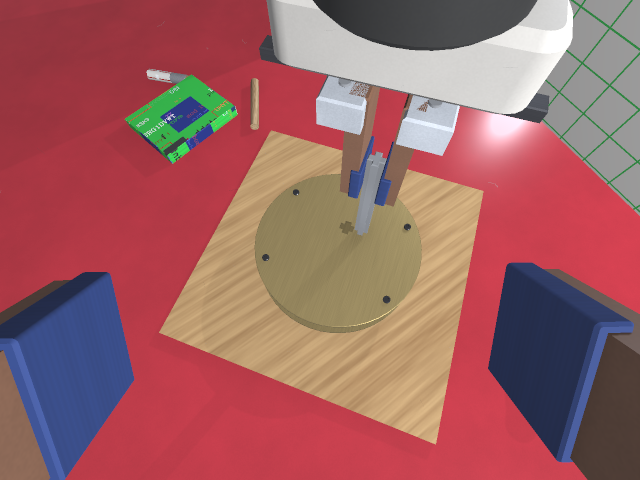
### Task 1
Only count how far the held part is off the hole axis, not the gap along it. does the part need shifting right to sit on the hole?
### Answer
no

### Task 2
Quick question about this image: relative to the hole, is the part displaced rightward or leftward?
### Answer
It's displaced rightward.

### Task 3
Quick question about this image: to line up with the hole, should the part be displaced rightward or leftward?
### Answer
It should be displaced leftward.
